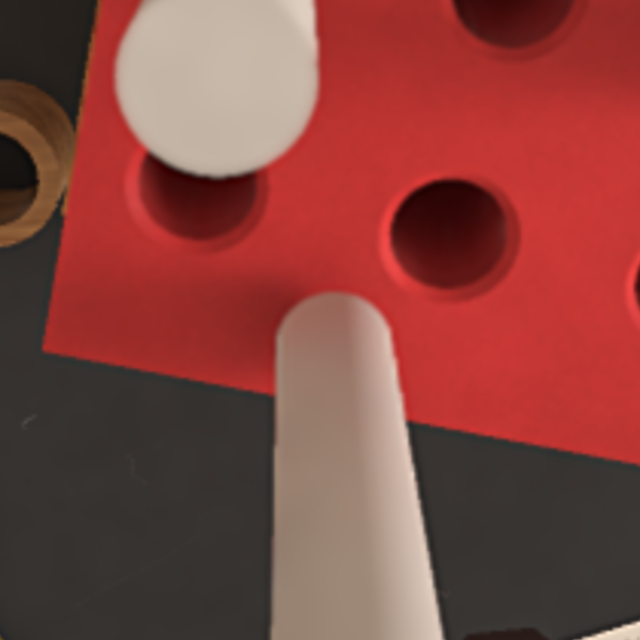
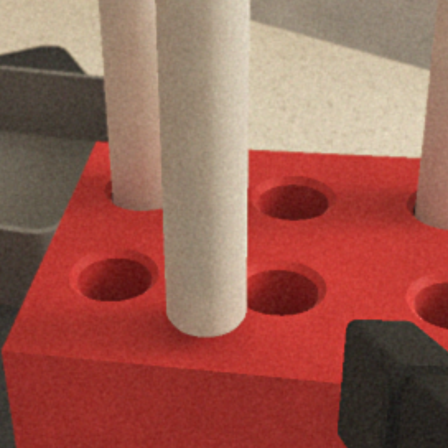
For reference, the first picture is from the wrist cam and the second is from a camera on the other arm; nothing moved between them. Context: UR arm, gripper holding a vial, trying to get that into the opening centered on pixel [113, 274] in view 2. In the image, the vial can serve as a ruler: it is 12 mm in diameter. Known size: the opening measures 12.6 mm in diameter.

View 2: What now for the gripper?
Shift the vial 14.2 mm left and 16.1 mm away from the camera. Then slide it straight in.
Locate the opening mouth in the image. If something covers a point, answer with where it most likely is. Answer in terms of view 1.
[197, 187]
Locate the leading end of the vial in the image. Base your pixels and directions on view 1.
[333, 341]
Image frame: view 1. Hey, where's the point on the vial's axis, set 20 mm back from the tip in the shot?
[340, 429]
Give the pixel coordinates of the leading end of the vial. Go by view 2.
[206, 315]
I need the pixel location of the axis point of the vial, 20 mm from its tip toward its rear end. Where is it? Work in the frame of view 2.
[204, 201]
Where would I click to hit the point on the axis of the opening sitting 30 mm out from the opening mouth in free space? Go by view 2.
[101, 112]
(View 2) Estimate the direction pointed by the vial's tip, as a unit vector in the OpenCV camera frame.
[0.07, 0.84, 0.54]
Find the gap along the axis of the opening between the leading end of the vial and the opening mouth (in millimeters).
3.1
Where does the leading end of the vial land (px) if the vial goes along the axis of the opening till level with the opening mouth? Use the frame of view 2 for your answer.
[206, 331]
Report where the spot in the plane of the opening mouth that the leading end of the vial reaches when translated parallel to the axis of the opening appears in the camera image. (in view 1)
[332, 329]
